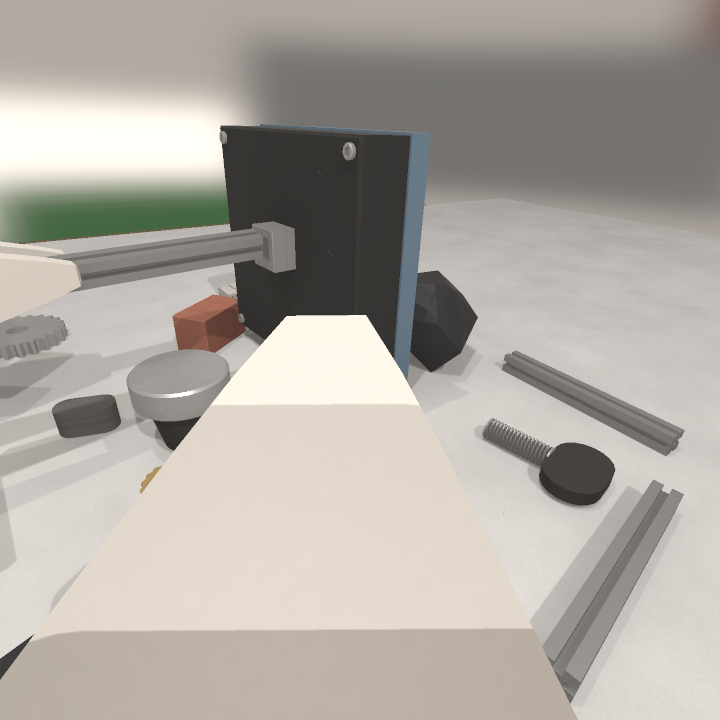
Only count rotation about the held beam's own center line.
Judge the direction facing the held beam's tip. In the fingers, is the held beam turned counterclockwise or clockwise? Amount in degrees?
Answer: 11 degrees counterclockwise
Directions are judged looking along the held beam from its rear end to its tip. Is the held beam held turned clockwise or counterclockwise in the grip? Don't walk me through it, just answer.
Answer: Clockwise
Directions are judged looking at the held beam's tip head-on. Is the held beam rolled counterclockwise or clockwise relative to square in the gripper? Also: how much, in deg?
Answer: 11 degrees counterclockwise
